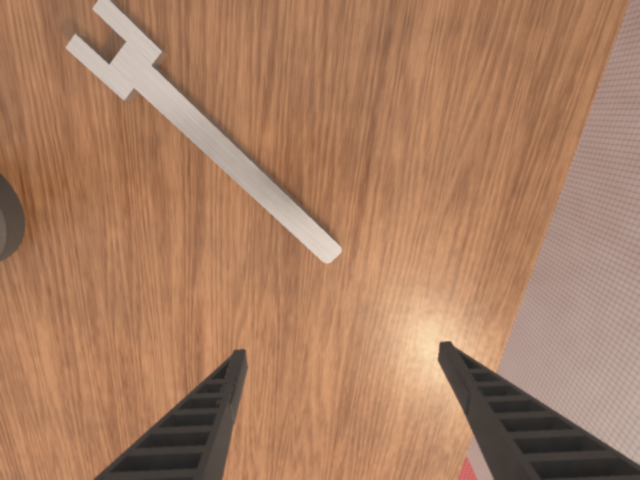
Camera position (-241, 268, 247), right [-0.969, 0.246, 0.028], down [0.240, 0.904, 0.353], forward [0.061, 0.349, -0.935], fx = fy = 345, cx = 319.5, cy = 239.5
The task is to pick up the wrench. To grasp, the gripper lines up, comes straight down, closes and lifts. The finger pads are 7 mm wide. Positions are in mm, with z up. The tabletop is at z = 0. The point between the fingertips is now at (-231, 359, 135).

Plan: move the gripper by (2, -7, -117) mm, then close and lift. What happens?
The fingers miss it, and close on air.
